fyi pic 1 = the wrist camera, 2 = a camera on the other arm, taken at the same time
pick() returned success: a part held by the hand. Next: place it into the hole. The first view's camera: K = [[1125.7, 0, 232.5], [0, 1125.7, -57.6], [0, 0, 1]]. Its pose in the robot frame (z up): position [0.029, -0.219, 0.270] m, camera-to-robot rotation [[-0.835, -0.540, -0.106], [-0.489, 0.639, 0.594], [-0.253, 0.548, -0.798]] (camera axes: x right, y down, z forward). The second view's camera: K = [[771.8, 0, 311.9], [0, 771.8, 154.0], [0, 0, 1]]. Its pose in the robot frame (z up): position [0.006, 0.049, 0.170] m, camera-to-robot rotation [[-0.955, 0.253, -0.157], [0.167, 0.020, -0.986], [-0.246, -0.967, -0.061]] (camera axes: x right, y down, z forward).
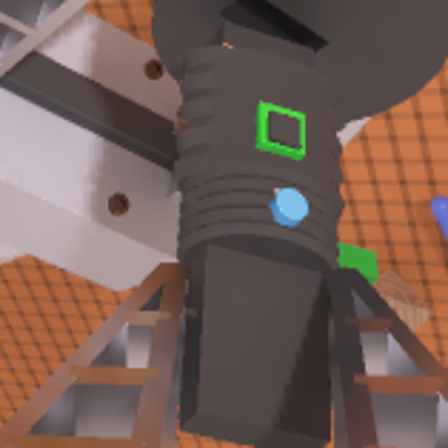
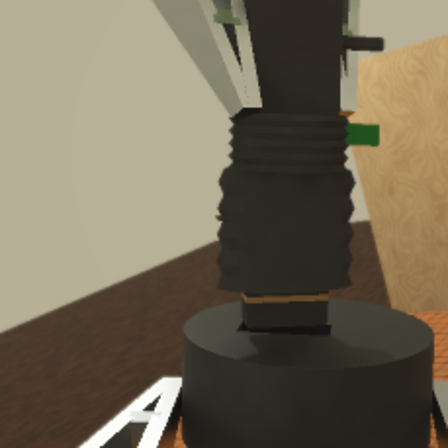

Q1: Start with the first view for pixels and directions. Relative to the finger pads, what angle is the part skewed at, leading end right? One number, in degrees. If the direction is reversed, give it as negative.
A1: 0.0

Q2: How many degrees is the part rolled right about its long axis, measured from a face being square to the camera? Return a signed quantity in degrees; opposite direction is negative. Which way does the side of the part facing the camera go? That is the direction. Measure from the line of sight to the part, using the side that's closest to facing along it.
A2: 23.9

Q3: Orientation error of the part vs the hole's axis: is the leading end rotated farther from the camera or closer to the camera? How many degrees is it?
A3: 0.0 degrees

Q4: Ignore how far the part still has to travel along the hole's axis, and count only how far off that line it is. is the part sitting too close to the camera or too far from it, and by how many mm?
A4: too far from the camera, 2.1 mm

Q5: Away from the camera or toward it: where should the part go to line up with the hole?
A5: Toward it

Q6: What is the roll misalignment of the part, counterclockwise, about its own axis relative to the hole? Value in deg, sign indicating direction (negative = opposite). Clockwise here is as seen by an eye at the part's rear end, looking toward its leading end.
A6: 19.1

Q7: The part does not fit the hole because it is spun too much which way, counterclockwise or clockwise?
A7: counterclockwise

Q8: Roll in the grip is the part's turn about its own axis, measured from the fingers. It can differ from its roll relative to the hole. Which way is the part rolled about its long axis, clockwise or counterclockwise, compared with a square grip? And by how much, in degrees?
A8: Clockwise, 23.9 degrees
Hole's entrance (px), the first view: (274, 28)
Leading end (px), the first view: (263, 44)
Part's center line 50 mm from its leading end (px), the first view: (257, 330)
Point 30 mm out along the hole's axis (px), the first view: (272, 182)
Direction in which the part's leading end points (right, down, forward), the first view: [0.03, -0.70, 0.71]
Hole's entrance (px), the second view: (285, 328)
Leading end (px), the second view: (284, 322)
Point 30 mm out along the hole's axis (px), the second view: (289, 179)
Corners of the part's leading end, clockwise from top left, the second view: (243, 320), (317, 317), (325, 324), (248, 328)
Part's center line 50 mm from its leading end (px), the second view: (291, 67)
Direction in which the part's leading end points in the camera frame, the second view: [-0.03, 1.00, 0.06]
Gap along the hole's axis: 1.9 mm
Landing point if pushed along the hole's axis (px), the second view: (283, 332)
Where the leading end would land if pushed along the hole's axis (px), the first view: (263, 36)

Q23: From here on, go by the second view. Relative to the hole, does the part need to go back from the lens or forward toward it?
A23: Back from the lens, 2.8 mm.
